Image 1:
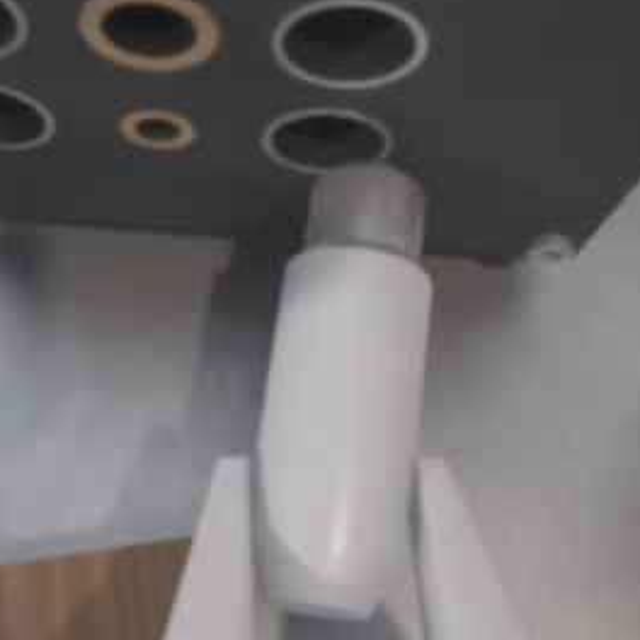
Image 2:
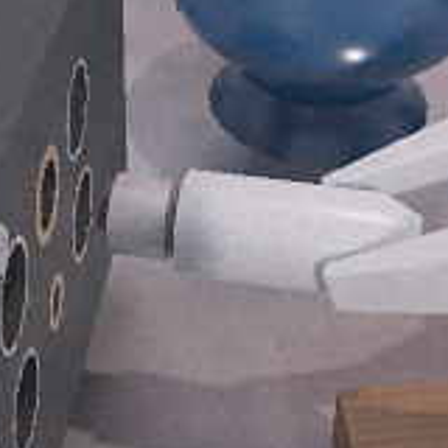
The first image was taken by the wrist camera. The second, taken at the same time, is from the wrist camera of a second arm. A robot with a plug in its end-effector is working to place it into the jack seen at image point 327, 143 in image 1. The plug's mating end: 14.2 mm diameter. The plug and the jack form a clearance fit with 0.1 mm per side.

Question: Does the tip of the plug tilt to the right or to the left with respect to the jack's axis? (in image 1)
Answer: Right
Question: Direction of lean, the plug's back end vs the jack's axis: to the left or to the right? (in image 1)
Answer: Left
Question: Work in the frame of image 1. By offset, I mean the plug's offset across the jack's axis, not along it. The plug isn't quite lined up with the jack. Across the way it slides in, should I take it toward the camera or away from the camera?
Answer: toward
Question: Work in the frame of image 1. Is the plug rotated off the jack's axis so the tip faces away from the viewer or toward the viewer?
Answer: Away
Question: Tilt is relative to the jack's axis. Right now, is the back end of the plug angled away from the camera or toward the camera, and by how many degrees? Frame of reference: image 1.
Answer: Toward the camera, 2 degrees
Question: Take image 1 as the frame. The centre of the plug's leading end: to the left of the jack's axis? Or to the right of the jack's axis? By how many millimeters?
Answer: 6 mm right
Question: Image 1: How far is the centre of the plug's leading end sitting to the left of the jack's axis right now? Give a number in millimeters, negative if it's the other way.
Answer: -6
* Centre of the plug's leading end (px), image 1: [370, 181]
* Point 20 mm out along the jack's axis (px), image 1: [319, 291]
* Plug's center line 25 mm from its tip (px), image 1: [347, 363]
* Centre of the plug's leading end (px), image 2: [105, 211]
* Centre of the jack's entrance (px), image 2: [83, 213]
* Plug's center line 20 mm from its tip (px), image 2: [219, 226]
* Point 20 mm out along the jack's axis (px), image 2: [201, 225]
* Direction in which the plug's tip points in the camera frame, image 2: [-0.98, -0.13, 0.16]
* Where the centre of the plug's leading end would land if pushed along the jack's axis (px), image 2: [91, 210]
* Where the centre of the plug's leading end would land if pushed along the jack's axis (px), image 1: [371, 162]
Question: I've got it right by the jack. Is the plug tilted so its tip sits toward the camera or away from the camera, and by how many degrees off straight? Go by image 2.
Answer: Tip away from the camera, 5°
